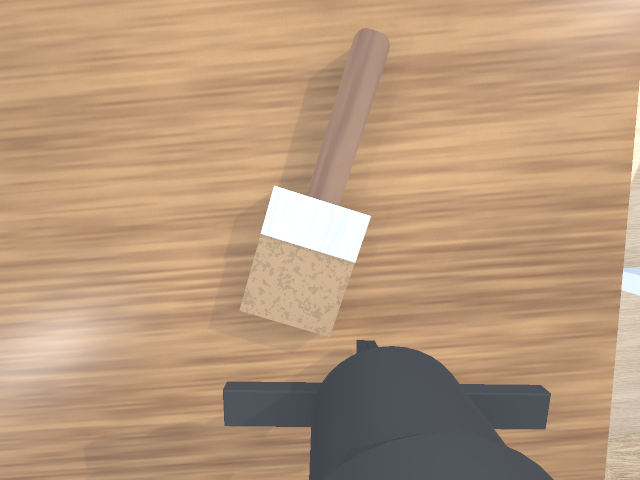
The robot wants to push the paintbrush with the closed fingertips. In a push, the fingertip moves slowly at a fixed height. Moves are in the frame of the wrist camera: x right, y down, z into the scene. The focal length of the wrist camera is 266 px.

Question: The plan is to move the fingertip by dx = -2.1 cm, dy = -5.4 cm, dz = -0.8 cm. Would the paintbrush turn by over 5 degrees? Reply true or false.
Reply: true
